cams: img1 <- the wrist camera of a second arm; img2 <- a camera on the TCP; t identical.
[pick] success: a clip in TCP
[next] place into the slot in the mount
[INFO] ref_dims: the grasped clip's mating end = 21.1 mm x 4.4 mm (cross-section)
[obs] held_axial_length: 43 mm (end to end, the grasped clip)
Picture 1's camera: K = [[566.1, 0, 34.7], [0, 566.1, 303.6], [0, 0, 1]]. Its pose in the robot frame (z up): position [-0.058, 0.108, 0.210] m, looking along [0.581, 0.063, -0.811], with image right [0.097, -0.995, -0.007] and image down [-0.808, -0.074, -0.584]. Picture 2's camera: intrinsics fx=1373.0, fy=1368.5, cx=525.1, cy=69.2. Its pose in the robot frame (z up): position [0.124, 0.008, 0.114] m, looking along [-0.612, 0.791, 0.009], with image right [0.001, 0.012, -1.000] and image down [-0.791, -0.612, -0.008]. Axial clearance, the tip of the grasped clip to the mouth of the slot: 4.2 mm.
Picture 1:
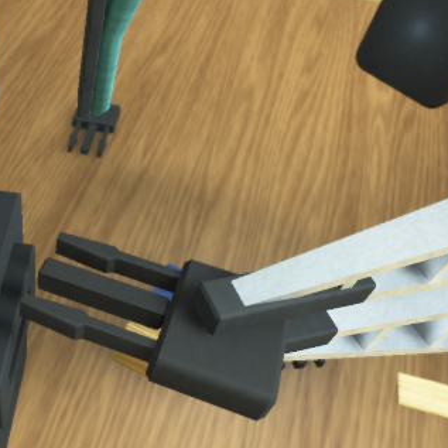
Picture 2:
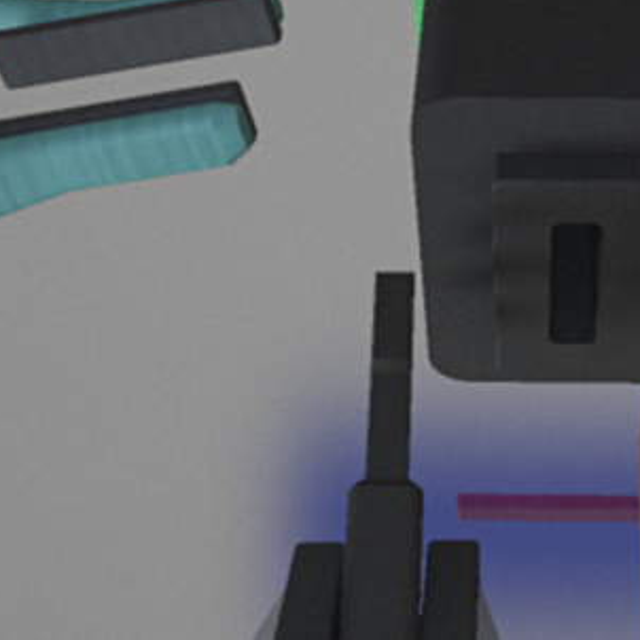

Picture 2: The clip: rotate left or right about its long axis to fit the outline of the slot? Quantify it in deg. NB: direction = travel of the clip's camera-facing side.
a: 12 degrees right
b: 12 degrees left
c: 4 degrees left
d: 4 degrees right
c
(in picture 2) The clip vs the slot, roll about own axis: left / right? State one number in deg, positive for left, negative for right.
-4
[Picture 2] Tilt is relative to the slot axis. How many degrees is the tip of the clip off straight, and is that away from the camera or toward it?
12°, toward the camera
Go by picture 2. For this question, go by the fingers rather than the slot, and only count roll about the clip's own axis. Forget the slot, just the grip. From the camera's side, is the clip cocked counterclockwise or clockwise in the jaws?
clockwise
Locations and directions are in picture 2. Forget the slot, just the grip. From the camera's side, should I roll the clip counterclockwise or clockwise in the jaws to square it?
counterclockwise
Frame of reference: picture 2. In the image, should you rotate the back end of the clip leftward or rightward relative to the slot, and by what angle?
Leftward, 2°
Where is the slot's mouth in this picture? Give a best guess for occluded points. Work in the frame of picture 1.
(20, 334)
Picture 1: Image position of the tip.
(41, 272)
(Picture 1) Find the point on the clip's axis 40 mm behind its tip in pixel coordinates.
(262, 348)
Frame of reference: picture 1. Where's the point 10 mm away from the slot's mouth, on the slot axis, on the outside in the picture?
(67, 341)
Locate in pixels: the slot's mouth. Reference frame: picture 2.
(575, 286)
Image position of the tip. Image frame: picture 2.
(395, 308)
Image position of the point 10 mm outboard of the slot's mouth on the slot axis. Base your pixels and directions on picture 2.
(576, 358)
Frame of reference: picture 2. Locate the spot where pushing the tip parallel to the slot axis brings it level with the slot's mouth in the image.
(398, 279)
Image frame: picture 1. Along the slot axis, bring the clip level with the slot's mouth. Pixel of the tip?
(18, 268)
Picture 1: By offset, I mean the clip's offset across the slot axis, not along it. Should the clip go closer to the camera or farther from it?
Farther
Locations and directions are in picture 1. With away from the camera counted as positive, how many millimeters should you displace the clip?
16.2 mm
